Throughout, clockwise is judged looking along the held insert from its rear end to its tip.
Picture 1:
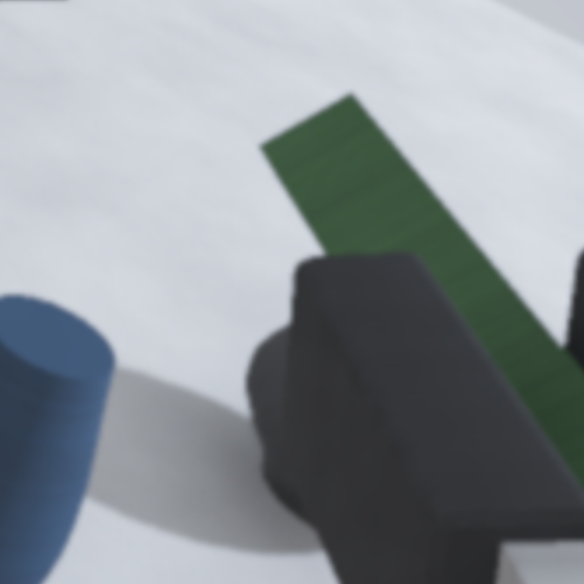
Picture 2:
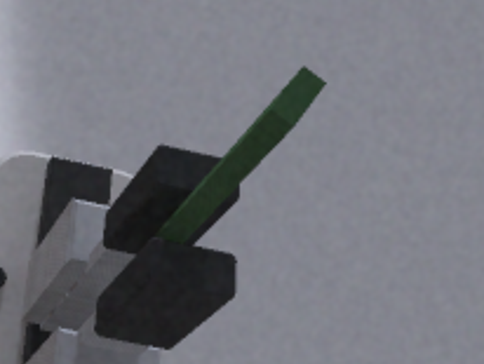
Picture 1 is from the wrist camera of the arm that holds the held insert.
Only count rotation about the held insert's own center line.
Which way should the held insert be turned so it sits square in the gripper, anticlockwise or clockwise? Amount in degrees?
Clockwise, 30.3 degrees
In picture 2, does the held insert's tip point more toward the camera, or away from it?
Toward
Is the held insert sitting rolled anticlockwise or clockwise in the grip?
Anticlockwise
